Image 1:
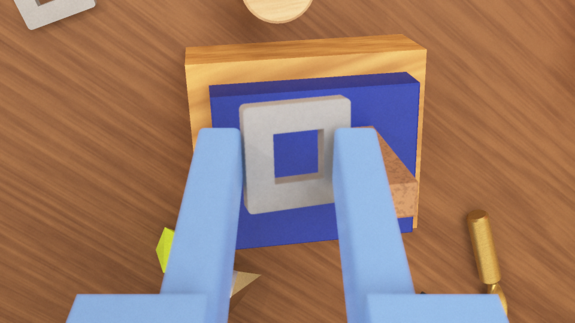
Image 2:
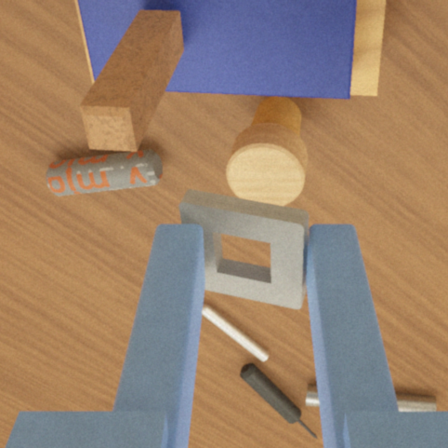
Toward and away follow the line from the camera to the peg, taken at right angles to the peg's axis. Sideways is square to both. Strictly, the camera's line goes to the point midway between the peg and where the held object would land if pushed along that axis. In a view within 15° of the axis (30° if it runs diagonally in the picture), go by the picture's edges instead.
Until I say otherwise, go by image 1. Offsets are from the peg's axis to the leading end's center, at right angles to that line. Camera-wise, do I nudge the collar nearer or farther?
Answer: farther

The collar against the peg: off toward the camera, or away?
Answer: toward the camera

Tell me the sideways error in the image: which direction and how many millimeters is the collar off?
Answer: Left, 17.6 mm

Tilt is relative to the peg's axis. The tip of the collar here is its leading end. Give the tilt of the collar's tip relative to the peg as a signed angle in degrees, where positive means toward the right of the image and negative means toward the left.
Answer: -9.7°
